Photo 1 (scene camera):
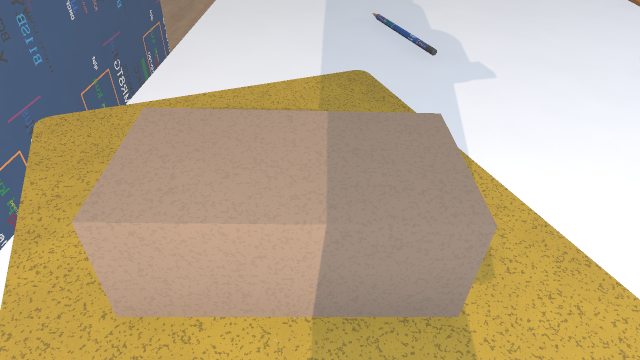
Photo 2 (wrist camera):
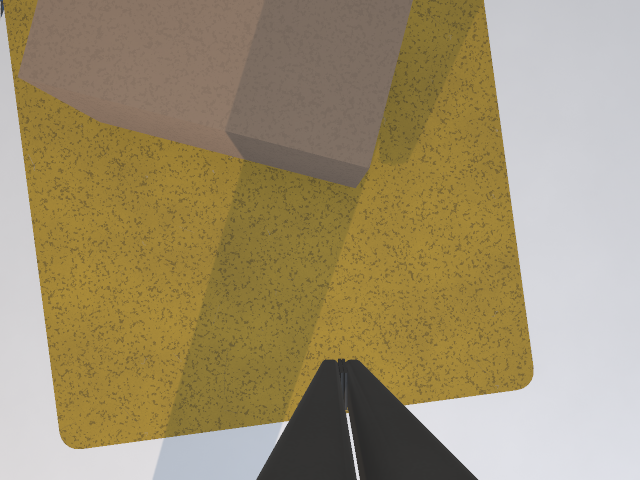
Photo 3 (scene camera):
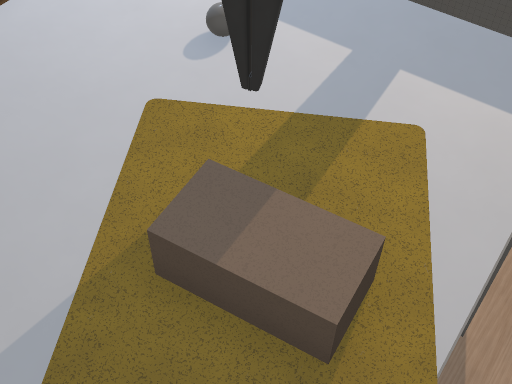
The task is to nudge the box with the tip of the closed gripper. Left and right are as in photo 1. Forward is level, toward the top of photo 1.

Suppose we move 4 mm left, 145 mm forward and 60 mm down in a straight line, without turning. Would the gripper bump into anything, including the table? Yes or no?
Yes
